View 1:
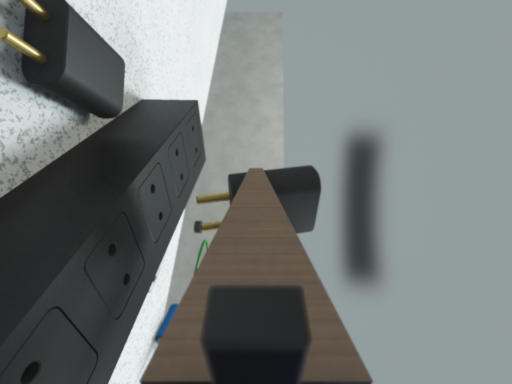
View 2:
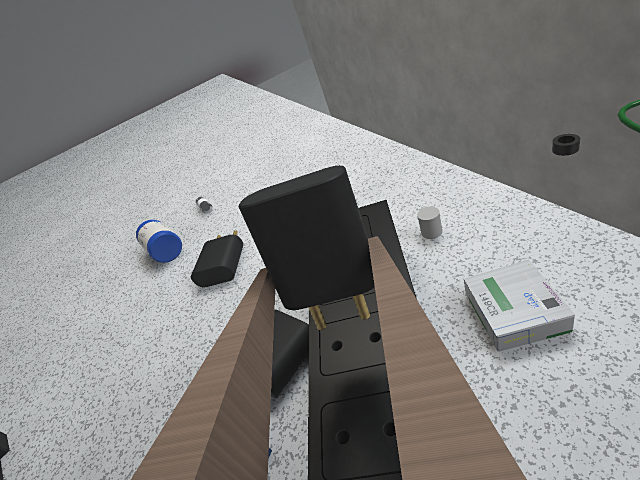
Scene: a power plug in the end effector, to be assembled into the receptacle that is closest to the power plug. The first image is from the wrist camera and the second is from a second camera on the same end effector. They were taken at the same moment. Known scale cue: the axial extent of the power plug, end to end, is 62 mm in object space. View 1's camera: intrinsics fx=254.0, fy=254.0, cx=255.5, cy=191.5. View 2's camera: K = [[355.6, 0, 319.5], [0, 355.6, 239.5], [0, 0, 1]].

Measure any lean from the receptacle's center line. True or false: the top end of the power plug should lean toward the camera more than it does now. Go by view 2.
True
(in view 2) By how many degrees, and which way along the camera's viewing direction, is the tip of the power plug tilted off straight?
14° toward the camera
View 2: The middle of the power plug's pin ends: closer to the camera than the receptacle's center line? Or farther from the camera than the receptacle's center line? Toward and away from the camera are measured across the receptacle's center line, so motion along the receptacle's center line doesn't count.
Closer
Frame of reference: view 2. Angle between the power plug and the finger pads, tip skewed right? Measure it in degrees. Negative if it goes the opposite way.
0
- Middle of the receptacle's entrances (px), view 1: [157, 202]
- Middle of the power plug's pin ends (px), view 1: [199, 214]
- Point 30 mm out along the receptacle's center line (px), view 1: [211, 204]
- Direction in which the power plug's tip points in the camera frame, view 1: [-0.98, 0.12, -0.17]
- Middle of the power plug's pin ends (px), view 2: [343, 322]
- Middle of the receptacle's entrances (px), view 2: [355, 341]
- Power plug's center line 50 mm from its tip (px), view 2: [302, 216]
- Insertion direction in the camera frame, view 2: [0.34, 0.73, 0.59]
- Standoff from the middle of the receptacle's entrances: 24.9 mm
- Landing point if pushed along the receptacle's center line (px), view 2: [359, 354]
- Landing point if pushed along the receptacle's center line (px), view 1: [152, 213]
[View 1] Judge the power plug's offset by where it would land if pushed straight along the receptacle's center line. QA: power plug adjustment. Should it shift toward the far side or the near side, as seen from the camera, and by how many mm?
Far side, 4.8 mm
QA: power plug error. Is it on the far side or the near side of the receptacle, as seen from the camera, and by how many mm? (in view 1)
Near side, 4.8 mm
